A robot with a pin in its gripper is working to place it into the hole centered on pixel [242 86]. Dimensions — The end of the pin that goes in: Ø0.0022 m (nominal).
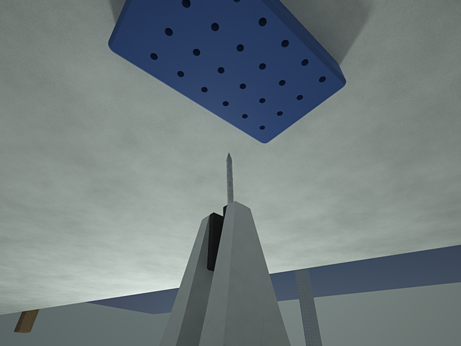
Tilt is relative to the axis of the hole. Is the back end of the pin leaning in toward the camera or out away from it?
away
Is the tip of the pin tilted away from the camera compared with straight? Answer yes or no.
no
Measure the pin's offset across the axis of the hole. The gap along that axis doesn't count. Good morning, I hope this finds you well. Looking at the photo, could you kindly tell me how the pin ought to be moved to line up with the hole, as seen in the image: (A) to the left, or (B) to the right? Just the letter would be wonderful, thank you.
B
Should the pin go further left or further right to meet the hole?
right
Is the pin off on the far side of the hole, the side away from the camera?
Yes
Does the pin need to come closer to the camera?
Yes.
